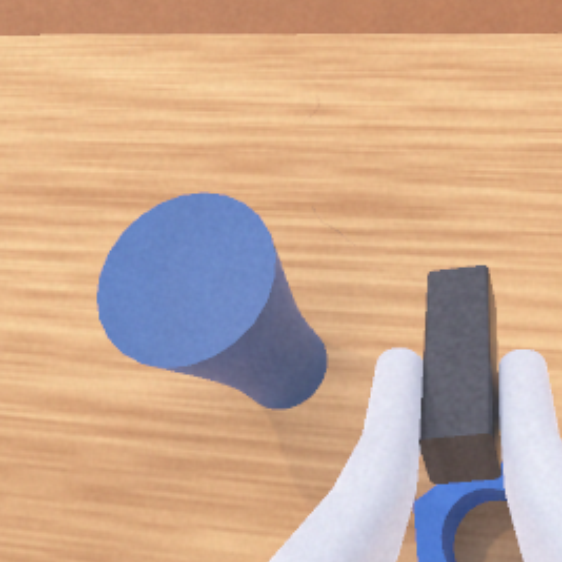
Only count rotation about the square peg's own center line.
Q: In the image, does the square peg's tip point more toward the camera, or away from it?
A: away

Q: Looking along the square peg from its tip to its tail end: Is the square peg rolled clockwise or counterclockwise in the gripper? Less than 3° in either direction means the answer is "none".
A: clockwise
